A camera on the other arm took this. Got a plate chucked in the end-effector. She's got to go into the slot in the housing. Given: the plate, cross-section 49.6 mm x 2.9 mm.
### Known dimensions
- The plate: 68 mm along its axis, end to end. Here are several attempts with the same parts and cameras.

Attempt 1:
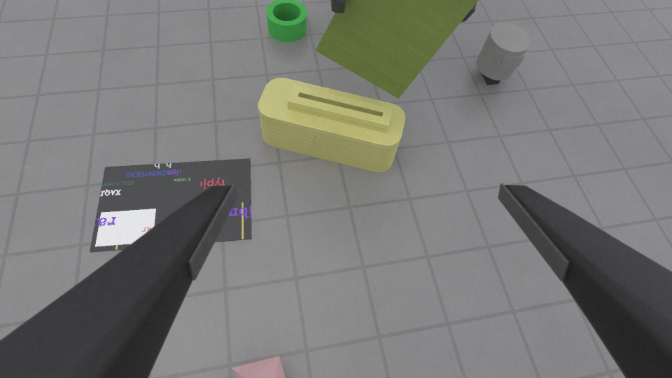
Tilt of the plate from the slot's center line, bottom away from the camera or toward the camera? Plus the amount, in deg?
toward, 9°
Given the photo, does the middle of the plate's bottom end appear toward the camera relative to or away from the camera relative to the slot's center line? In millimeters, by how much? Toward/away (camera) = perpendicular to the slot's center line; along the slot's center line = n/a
toward, 1.0 mm
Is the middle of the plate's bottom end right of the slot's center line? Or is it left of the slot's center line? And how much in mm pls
right, 7.5 mm
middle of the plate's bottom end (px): (358, 73)
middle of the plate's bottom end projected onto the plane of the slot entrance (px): (353, 107)

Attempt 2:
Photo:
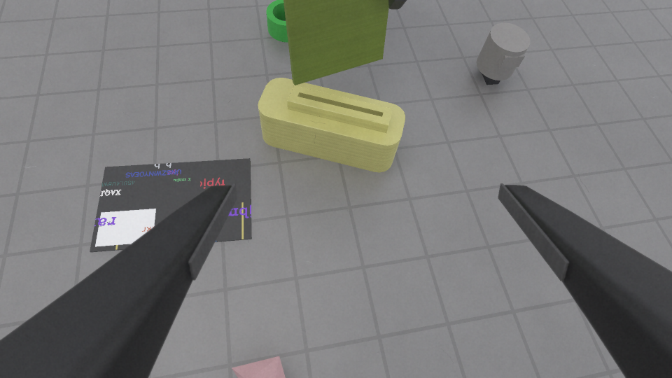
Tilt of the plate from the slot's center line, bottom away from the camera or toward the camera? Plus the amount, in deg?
toward, 4°
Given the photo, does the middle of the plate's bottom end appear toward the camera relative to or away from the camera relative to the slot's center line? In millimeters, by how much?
toward, 0.7 mm
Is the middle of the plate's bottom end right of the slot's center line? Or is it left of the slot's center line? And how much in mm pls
left, 2.8 mm
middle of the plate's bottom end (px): (338, 70)
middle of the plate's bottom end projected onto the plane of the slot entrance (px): (335, 104)

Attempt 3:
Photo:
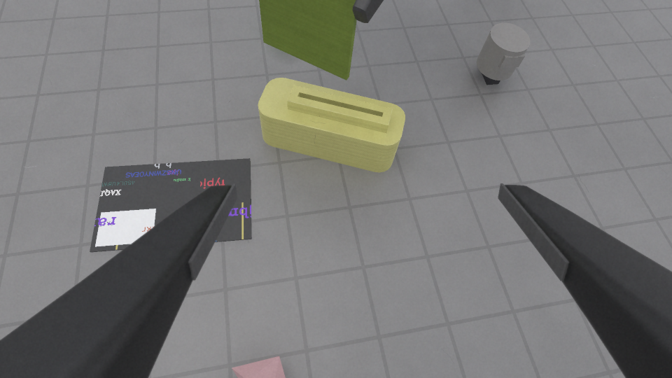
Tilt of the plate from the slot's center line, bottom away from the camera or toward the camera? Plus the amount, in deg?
0°
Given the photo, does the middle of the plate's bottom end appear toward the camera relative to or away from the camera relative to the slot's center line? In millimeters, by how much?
away, 3.9 mm
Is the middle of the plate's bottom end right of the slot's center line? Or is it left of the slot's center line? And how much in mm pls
left, 20.2 mm
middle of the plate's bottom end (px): (305, 59)
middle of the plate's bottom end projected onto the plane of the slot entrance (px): (305, 96)

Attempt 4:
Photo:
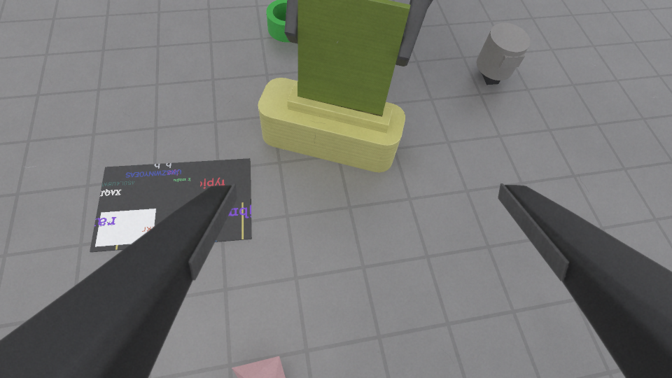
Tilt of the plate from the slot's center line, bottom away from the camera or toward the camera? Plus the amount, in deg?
toward, 3°
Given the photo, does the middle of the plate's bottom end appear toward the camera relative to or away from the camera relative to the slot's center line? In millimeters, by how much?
toward, 0.1 mm
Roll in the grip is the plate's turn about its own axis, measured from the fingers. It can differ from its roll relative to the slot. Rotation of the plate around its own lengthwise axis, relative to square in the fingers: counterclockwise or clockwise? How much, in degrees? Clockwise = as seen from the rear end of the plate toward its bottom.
0°
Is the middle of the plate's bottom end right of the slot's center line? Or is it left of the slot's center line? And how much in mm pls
0.0 mm
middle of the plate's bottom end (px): (340, 104)
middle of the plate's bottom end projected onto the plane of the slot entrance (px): (340, 104)

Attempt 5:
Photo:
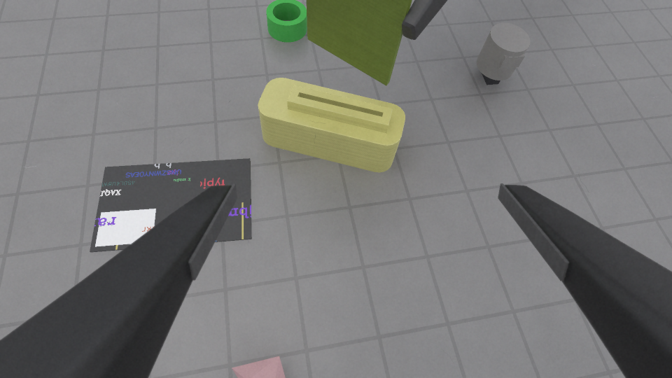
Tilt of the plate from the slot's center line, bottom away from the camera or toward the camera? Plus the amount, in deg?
away, 9°
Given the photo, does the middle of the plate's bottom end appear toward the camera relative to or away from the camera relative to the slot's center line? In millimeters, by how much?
away, 6.4 mm
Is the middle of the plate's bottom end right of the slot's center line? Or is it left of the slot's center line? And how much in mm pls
right, 1.3 mm
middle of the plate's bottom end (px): (347, 60)
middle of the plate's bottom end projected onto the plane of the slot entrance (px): (343, 96)

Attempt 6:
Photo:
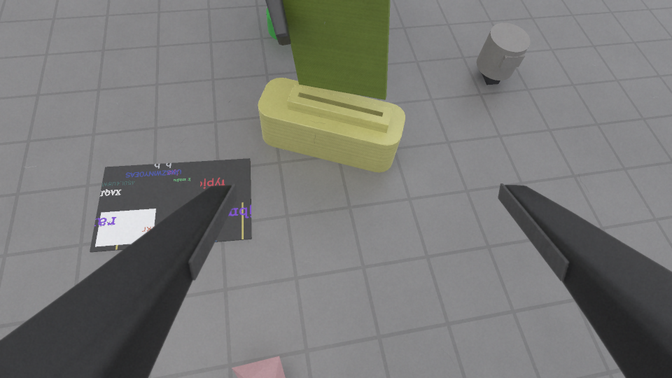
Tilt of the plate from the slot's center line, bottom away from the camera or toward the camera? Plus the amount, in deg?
toward, 2°
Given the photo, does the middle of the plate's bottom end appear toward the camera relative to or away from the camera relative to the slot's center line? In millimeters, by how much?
toward, 0.1 mm
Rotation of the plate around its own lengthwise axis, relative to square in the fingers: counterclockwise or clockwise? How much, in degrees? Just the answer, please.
clockwise, 26°
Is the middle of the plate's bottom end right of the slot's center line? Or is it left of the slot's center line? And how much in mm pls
0.0 mm
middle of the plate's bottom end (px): (341, 90)
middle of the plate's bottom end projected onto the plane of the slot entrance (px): (340, 104)

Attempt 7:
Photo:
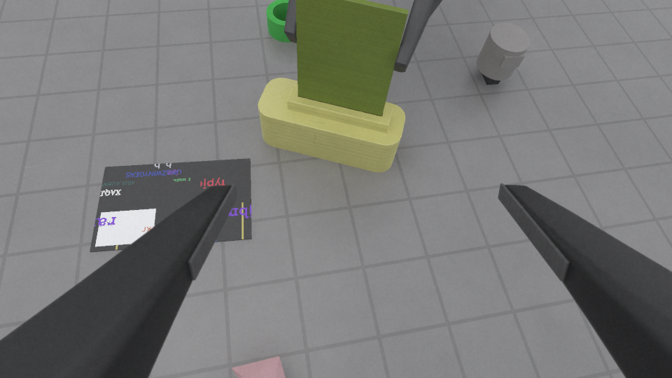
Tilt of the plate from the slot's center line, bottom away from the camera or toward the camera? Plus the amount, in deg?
0°
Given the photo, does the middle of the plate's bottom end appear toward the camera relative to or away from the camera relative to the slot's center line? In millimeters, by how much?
0.0 mm
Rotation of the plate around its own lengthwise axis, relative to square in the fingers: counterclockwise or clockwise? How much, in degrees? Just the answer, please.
counterclockwise, 4°
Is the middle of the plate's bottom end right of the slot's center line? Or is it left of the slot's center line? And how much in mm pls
0.0 mm
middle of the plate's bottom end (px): (340, 104)
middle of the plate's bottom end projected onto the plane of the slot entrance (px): (340, 104)

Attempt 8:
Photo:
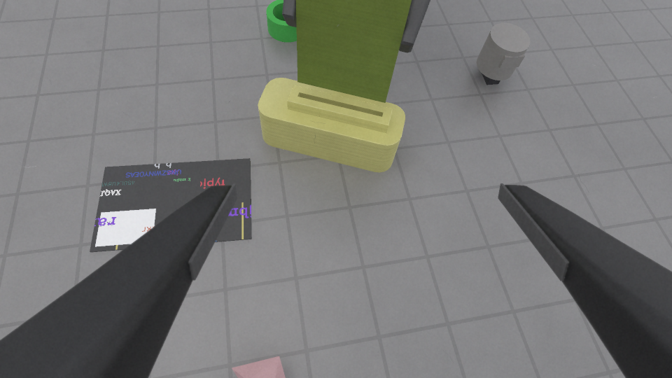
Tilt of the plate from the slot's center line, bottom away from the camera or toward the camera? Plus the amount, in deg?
0°
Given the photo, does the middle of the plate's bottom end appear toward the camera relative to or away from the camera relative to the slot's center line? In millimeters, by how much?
0.0 mm
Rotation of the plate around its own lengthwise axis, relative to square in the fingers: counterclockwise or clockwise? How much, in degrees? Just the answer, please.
0°
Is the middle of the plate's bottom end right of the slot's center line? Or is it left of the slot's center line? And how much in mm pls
0.0 mm
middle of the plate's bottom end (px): (341, 90)
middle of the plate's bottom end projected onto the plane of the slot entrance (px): (340, 104)
